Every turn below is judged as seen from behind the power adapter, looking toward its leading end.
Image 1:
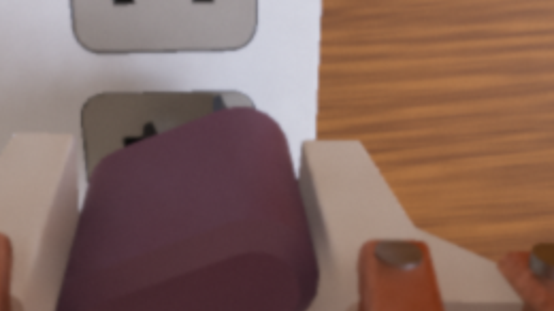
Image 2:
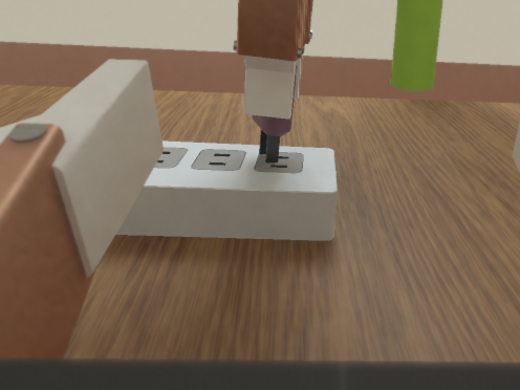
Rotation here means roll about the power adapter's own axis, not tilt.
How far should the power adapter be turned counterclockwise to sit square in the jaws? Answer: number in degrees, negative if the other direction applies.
-24
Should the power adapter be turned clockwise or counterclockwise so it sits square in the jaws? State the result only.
Clockwise
